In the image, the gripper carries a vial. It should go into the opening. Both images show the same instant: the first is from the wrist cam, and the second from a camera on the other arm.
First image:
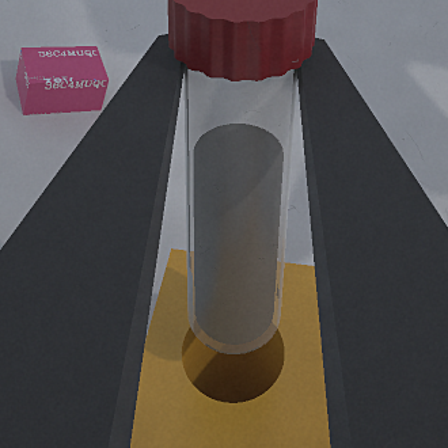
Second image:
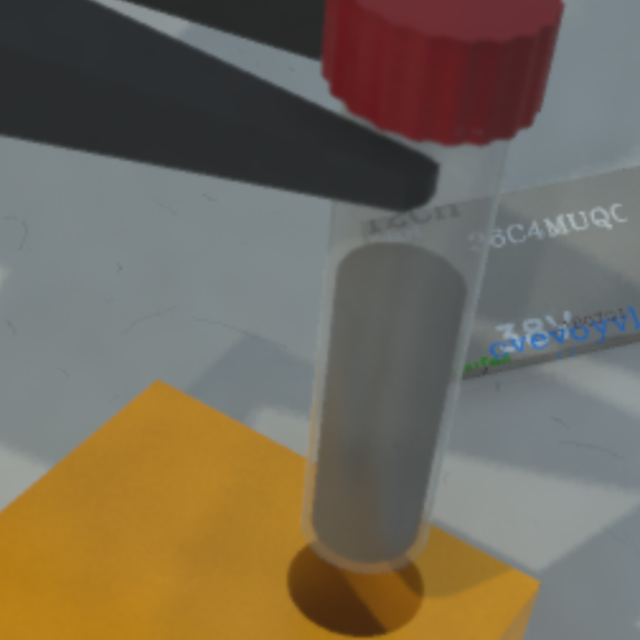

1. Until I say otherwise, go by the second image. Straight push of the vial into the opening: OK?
Yes. It's lined up and straight, so slide it straight in.

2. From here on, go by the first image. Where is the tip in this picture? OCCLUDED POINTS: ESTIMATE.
(234,313)

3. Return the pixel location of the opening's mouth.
(233,350)

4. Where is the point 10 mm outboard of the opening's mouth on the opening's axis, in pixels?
(234,319)

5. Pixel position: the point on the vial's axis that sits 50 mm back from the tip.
(239,122)

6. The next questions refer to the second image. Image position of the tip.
(364,531)

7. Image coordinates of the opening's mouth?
(356,583)

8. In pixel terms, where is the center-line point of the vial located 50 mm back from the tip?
(409,232)

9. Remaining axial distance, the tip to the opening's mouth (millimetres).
11.9 mm

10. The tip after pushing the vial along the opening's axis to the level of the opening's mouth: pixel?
(356,583)

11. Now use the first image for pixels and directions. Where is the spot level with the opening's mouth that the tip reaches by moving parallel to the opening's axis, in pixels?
(233,350)

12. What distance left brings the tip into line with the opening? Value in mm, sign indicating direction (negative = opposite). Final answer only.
0.0
